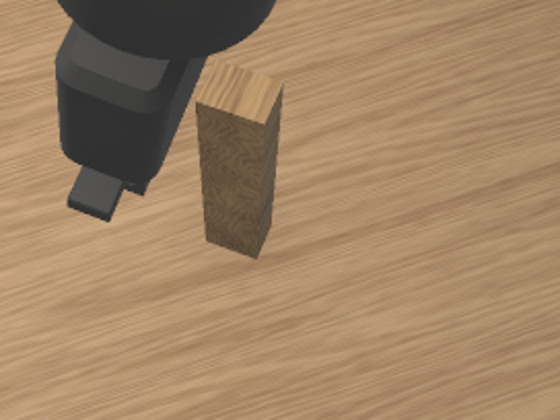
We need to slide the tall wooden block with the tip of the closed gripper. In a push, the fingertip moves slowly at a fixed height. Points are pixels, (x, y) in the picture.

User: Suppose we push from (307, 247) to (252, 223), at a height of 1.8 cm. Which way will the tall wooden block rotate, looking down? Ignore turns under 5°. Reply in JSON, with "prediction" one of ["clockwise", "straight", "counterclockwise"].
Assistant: {"prediction": "straight"}
